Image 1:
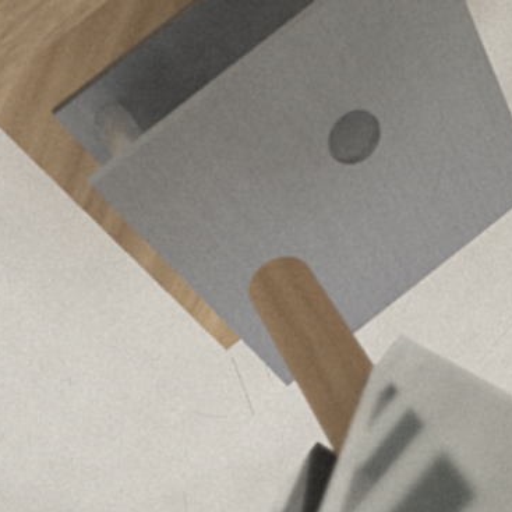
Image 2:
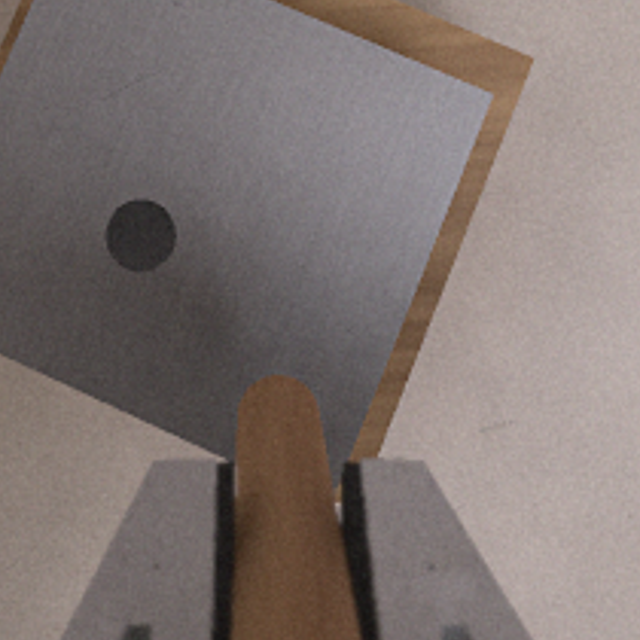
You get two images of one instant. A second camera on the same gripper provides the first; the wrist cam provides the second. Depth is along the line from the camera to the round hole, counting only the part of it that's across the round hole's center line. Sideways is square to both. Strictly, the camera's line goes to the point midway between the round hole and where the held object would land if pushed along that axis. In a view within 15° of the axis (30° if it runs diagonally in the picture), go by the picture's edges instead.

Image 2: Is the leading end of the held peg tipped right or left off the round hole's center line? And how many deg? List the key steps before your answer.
Leading end at (278, 414)
30 mm back along its center line: (289, 562)
If it were straight, that would be at (266, 549)
The difference has a component of 22.9 px right
At about 14.81 px/mm, that's 22.9 / 14.81 = 1.5 mm
Its back end leans asin(1.5 / 30) = 3° that way, so its leading end points left
So: left, 3°
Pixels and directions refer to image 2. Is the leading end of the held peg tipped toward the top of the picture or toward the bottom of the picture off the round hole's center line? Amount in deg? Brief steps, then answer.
Leading end at (278, 414)
30 mm back along its center line: (289, 562)
If it were straight, that would be at (266, 549)
The difference has a component of 12.9 px toward the bottom of the picture
At about 15.74 px/mm, that's 12.9 / 15.74 = 0.8 mm
Its back end leans asin(0.8 / 30) = 2° that way, so its leading end points toward the top of the picture
So: up, 2°
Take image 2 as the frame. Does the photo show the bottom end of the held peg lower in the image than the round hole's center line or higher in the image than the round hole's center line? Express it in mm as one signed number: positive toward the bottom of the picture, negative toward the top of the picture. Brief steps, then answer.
Leading end at (278, 414), round hole at (140, 235)
Gap along the axis ≈ 20.2 mm
Pushed straight in, it lands at (283, 357)
Its miss has a component of 120.1 px toward the bottom of the picture
Scale that way ≈ 9.48 px/mm
Offset = 120.1 / 9.48 = 12.7 mm
So: 12.7
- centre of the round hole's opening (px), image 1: (354, 137)
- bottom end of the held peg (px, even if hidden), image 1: (278, 280)
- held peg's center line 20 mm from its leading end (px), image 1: (347, 394)
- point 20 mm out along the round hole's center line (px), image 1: (429, 206)
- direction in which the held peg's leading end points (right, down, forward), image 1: [-0.42, -0.59, 0.69]
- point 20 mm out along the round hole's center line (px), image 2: (111, 269)
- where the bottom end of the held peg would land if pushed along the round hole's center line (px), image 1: (217, 199)
